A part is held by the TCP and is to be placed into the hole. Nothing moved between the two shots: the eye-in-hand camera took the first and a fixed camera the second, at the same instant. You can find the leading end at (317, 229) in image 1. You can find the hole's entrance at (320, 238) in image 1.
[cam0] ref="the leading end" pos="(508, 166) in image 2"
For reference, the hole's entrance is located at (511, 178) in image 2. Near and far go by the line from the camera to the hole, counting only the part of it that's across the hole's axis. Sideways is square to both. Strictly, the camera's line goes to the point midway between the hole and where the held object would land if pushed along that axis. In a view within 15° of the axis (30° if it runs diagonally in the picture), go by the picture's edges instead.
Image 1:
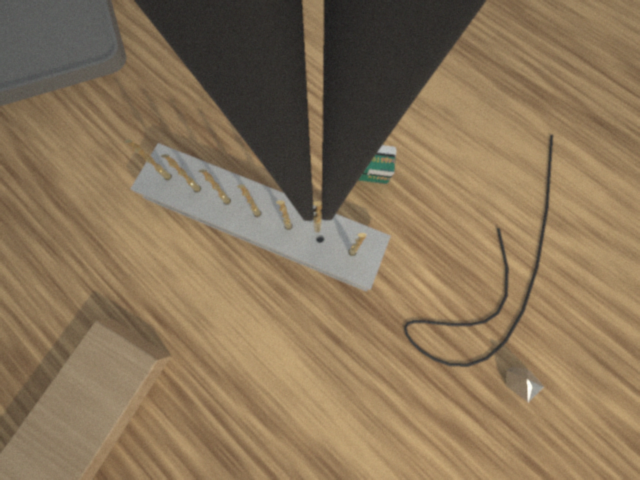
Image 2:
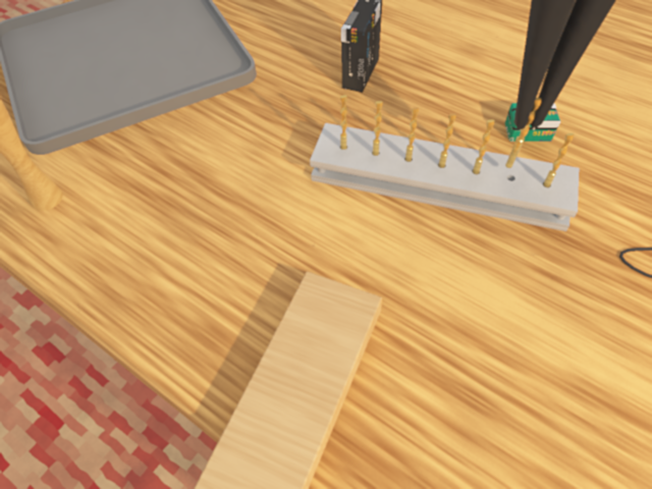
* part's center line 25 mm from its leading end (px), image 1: (317, 219)
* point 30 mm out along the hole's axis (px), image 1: (320, 224)
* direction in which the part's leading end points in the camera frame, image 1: [-0.01, 0.16, 0.99]
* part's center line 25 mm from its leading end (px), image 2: (521, 137)
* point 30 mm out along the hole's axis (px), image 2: (524, 141)
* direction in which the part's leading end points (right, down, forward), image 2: [0.02, 0.51, 0.86]
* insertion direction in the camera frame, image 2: [0.03, 0.57, 0.82]
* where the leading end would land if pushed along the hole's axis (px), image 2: (506, 173)
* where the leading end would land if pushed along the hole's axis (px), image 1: (317, 232)
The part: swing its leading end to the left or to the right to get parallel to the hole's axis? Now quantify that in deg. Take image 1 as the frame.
0°
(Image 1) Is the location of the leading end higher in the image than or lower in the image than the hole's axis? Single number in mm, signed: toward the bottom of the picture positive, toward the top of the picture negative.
-4.3
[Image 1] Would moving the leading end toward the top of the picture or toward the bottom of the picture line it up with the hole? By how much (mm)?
4.3 mm down
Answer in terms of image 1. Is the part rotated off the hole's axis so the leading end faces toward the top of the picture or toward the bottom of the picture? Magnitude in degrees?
4° up
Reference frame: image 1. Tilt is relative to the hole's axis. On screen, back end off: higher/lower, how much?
Lower, 4°
